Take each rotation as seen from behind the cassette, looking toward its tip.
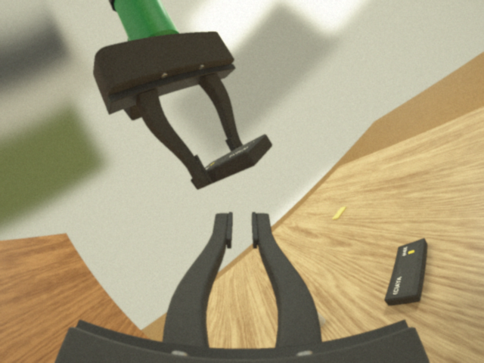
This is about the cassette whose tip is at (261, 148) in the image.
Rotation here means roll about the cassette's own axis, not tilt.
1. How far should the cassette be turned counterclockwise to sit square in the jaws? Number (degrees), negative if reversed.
+7
